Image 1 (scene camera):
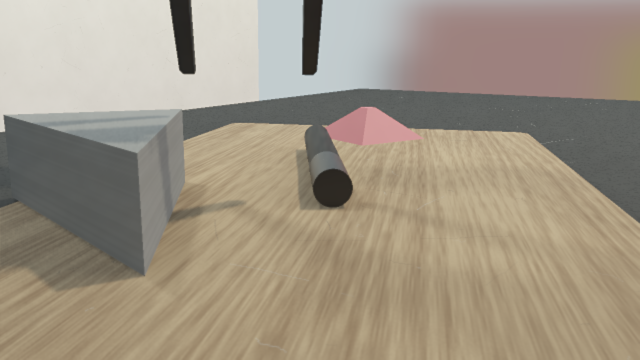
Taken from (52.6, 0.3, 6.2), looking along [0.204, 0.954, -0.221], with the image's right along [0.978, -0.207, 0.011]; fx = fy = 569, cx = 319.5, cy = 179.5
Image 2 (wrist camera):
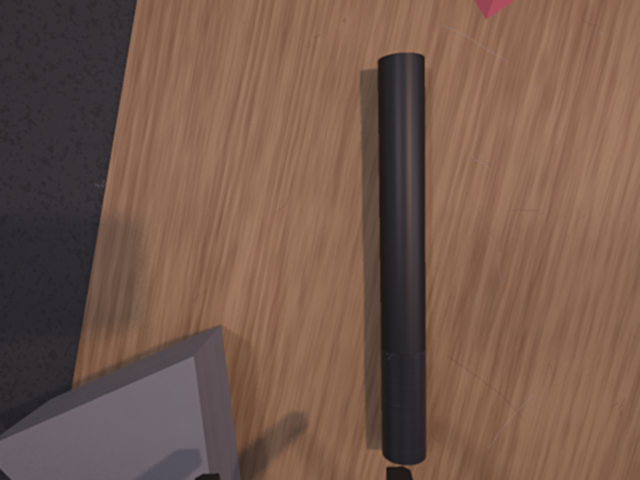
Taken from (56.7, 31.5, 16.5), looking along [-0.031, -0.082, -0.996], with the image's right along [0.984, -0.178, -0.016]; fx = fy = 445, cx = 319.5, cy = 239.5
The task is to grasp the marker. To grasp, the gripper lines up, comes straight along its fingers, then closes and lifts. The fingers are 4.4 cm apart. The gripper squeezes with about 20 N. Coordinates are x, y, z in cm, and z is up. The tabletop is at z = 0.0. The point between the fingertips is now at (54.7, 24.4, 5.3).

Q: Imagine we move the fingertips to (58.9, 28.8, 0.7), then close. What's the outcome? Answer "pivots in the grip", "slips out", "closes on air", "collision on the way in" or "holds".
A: holds

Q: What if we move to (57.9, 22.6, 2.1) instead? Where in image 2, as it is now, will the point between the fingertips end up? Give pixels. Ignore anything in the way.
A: (409, 454)

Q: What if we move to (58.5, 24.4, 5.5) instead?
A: (447, 459)
